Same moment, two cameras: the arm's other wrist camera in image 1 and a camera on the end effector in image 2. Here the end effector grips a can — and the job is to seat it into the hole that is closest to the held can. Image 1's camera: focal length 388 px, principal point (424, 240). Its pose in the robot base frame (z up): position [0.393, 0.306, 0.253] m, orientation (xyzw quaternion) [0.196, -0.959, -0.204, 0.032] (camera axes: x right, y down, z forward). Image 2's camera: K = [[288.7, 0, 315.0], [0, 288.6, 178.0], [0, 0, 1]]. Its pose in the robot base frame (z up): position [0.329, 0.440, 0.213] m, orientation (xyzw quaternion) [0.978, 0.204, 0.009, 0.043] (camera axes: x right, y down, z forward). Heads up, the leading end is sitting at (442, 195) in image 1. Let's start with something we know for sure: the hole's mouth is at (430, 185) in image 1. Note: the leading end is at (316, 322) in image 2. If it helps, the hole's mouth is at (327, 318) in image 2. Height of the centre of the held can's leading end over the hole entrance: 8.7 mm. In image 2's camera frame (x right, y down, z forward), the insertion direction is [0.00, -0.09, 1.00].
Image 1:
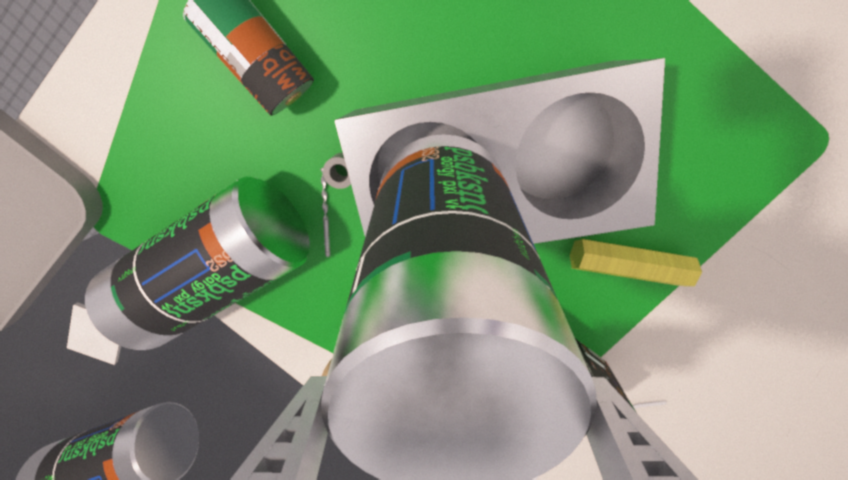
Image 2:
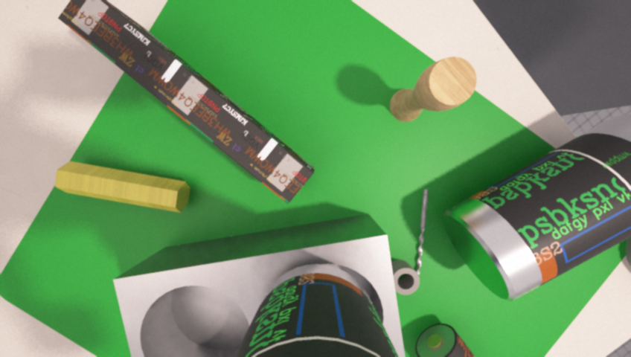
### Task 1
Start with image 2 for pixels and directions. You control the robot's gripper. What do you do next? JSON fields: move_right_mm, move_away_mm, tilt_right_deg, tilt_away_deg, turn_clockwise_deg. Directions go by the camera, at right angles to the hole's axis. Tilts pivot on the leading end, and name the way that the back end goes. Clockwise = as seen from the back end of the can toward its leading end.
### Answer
{"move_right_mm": 6.0, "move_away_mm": 3.2, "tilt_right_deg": 0, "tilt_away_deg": 7, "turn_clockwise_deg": 0}
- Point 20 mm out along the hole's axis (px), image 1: (429, 196)
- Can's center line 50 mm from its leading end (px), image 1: (445, 249)
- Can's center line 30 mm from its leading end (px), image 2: (316, 353)
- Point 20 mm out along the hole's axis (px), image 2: (329, 340)
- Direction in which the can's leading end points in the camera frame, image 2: [0.01, 0.04, 1.00]
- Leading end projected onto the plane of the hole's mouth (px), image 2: (316, 313)
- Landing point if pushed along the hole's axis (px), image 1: (441, 190)
